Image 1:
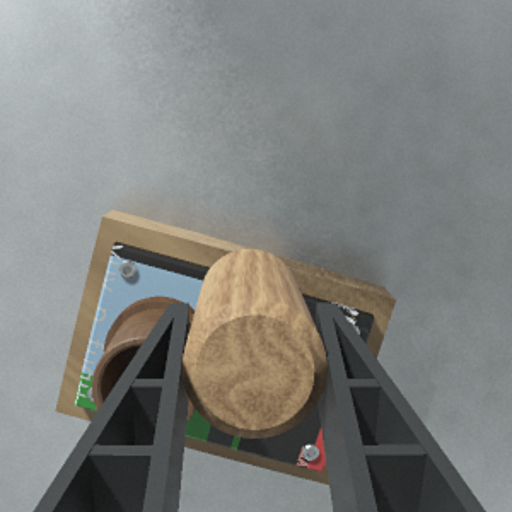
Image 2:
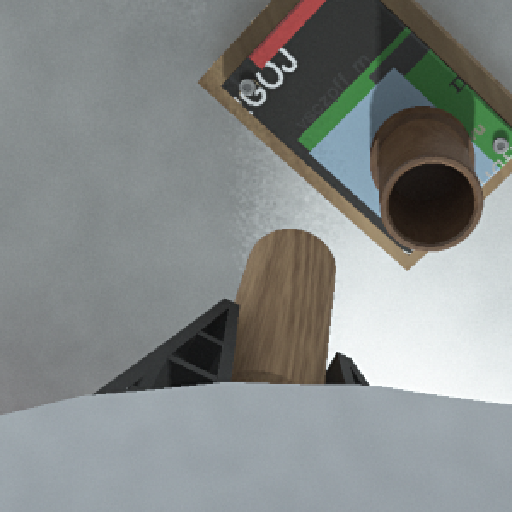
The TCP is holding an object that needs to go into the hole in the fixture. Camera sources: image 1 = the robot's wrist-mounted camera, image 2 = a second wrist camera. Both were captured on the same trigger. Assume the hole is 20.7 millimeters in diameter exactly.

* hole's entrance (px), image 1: (144, 390)
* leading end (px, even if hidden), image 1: (249, 295)
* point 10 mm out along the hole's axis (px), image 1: (139, 403)
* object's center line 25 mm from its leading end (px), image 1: (251, 320)
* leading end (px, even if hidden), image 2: (292, 264)
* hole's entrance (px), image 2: (431, 204)
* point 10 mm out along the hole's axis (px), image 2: (435, 221)
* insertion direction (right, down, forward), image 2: [0.10, -0.21, 0.97]
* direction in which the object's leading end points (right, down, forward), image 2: [0.11, -0.22, 0.97]
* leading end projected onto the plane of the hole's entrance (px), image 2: (296, 244)
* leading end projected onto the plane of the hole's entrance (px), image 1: (248, 285)

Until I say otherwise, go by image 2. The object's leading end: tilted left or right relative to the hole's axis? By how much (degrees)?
1° right

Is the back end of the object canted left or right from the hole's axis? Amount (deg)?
1° left

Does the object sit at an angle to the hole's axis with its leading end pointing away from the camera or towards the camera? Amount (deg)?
1° towards

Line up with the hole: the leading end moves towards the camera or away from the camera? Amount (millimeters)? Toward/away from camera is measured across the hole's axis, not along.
10 mm towards

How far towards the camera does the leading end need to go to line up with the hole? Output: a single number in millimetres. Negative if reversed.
10
